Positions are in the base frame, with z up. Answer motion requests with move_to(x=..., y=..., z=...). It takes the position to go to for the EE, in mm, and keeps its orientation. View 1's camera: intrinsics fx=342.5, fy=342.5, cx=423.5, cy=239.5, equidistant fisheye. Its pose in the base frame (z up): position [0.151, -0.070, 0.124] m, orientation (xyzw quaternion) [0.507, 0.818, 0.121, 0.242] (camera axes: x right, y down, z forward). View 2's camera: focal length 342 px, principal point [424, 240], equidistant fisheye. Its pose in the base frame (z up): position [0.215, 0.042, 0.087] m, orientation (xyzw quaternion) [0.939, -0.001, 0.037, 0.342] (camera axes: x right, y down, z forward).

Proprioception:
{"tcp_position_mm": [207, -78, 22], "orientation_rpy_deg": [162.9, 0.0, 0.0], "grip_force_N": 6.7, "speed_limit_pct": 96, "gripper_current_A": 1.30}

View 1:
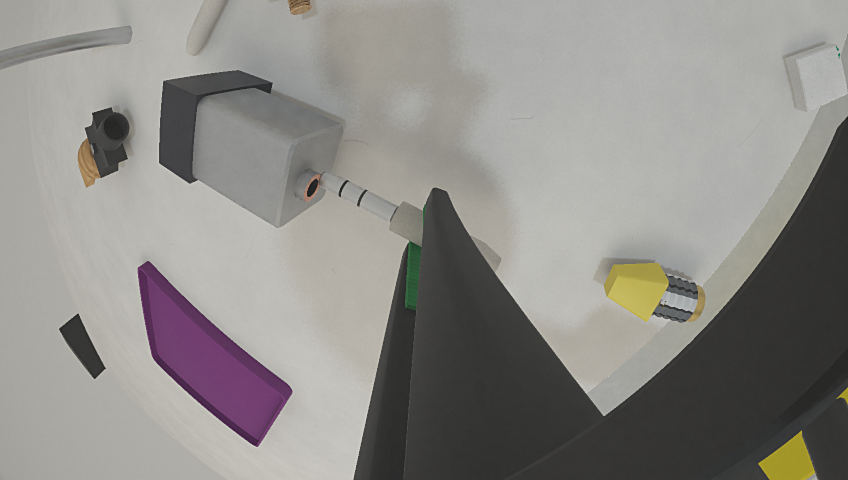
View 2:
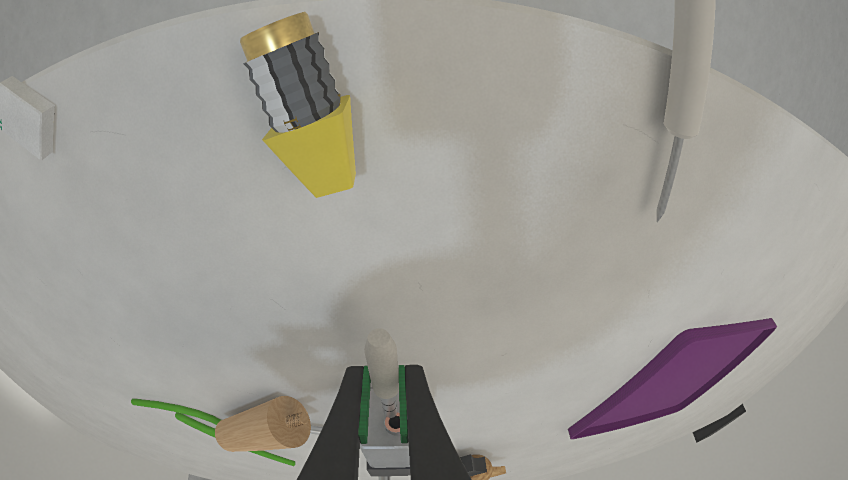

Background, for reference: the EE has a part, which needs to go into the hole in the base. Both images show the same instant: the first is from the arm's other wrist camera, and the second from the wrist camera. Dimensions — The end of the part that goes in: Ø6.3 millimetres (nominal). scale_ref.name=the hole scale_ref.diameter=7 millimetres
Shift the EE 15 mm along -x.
move_to(x=192, y=-78, z=22)

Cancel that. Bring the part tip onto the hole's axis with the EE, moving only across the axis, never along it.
move_to(x=209, y=-78, z=27)
